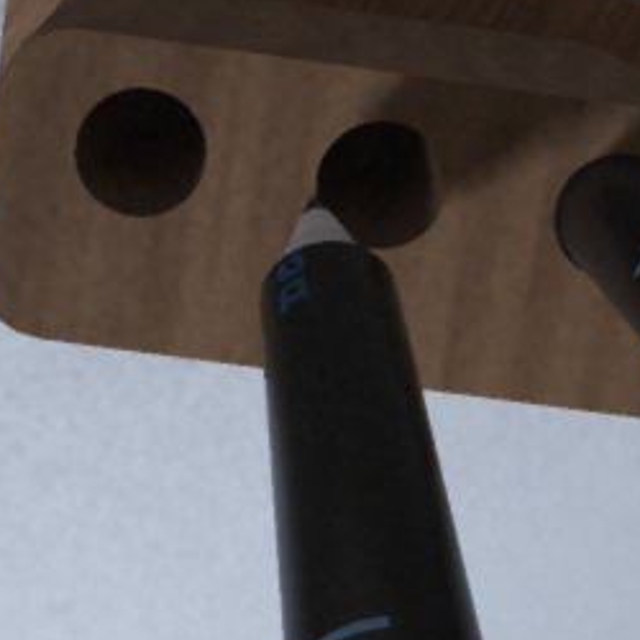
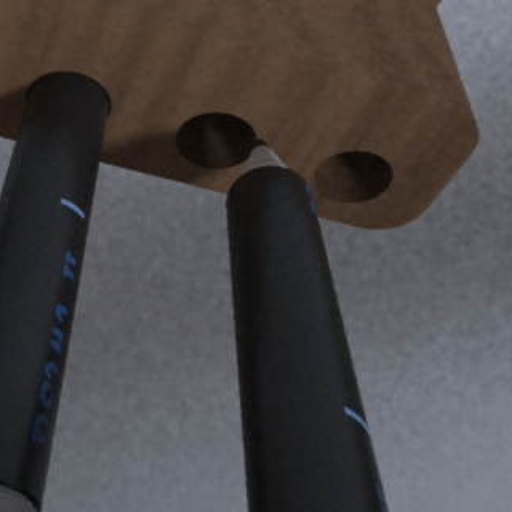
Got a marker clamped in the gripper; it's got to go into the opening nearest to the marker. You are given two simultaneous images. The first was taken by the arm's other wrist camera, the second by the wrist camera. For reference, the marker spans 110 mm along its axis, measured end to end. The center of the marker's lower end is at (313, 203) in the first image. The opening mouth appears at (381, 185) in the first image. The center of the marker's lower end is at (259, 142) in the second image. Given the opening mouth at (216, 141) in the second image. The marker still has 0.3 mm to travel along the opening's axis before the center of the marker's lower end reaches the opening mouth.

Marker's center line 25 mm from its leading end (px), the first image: (335, 346)
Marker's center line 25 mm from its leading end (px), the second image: (273, 231)
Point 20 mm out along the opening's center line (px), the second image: (214, 234)
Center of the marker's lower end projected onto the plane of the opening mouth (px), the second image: (259, 140)
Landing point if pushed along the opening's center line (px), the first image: (313, 202)
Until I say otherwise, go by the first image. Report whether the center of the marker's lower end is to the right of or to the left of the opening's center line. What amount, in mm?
7.9 mm left
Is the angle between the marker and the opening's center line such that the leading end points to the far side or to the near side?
Near side
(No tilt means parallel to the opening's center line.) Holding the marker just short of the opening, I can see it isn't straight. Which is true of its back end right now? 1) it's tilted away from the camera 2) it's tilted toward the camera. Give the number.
1
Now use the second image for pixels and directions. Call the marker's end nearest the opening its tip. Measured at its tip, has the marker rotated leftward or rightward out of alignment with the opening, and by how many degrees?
Leftward, 3°
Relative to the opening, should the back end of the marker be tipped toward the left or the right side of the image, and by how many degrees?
Toward the left side, 3 degrees
